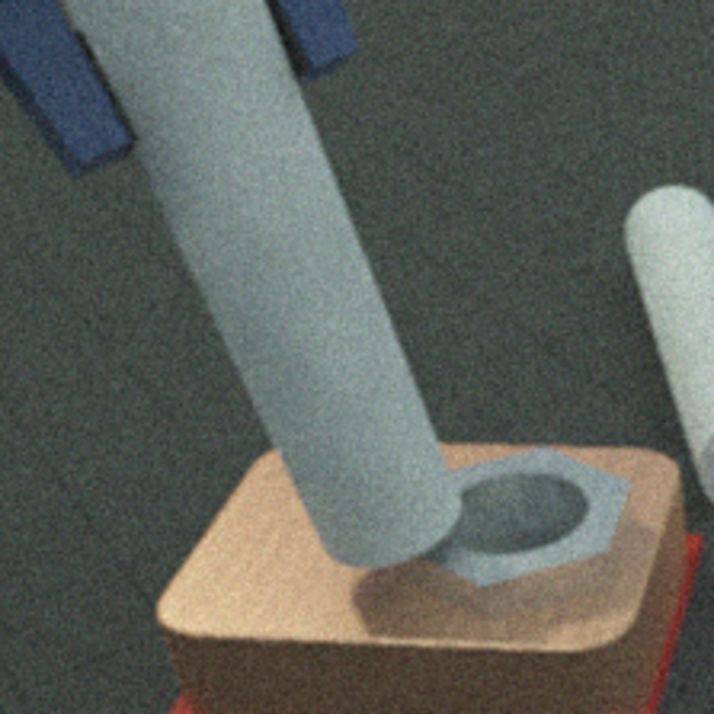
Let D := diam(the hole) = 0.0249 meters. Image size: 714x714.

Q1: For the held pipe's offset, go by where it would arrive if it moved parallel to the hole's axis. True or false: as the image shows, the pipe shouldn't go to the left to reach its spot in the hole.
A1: True

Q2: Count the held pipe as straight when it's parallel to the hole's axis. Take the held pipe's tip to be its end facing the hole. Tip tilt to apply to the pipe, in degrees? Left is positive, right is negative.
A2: +9°

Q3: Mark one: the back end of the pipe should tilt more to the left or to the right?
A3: right

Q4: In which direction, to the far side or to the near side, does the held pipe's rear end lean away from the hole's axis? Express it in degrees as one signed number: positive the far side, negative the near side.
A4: -2

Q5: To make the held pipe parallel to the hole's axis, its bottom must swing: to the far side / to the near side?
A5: Near side
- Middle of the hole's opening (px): (514,512)
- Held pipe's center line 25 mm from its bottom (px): (337,397)
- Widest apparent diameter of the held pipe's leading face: 145 px
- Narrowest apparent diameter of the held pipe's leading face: 79 px
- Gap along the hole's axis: 2.0 mm
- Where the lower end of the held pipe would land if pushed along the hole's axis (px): (393,531)
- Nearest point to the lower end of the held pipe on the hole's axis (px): (512,502)
